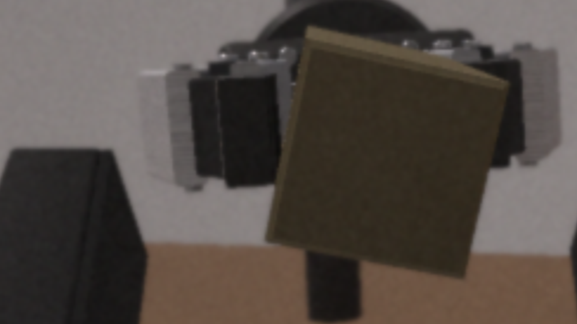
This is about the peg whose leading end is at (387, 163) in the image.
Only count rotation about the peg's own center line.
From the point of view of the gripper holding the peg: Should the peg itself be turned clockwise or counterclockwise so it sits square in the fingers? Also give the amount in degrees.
16 degrees clockwise
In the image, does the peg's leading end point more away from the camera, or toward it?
toward
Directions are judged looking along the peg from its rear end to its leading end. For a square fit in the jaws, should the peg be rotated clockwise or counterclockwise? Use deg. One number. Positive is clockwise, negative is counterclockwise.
16
